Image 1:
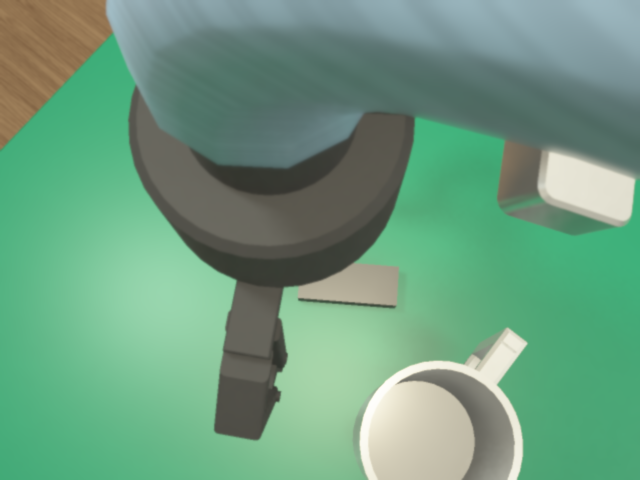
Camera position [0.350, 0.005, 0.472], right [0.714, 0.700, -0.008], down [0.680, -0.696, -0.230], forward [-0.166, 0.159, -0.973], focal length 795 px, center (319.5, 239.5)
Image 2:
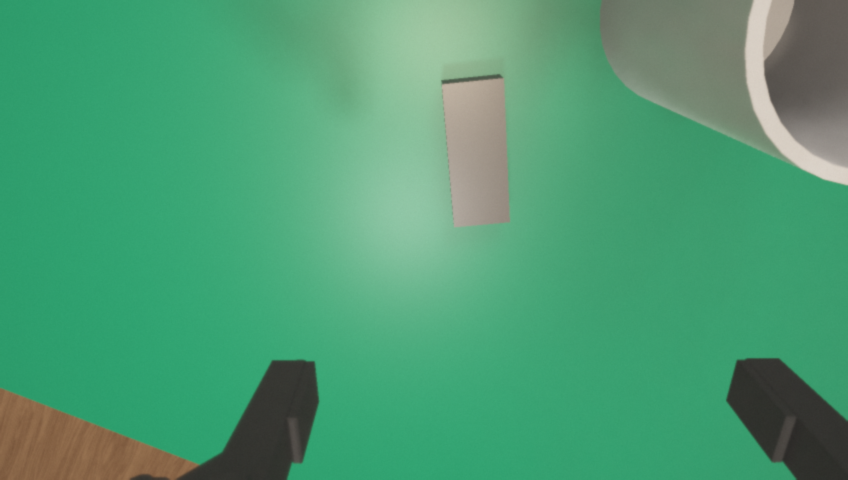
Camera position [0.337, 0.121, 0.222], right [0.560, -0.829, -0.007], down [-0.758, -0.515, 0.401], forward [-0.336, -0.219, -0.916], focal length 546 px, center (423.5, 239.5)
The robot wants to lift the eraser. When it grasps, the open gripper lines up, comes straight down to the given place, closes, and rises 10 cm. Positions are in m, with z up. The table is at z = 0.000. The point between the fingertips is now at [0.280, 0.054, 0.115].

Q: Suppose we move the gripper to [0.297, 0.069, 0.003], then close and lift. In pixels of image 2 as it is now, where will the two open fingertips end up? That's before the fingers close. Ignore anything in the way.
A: [355, 166] and [597, 164]

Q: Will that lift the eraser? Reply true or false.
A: true
